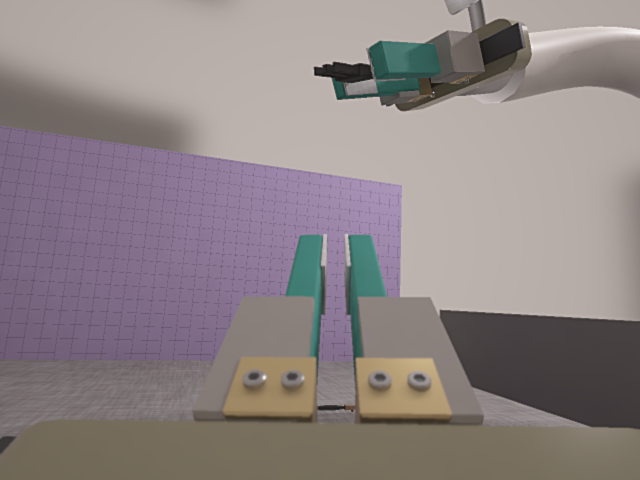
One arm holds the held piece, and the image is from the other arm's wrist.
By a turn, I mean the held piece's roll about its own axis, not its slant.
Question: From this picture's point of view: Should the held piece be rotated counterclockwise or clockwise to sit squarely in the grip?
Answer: counterclockwise
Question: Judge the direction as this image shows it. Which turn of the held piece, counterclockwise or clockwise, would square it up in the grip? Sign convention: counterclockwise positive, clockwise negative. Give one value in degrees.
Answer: +12
